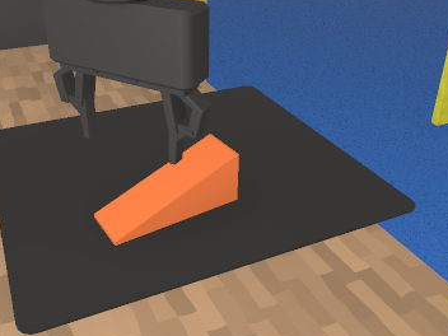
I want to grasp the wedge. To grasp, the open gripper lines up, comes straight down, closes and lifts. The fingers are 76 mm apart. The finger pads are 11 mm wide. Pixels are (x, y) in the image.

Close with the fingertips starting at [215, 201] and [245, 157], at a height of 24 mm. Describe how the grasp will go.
It slips out as the fingers close.
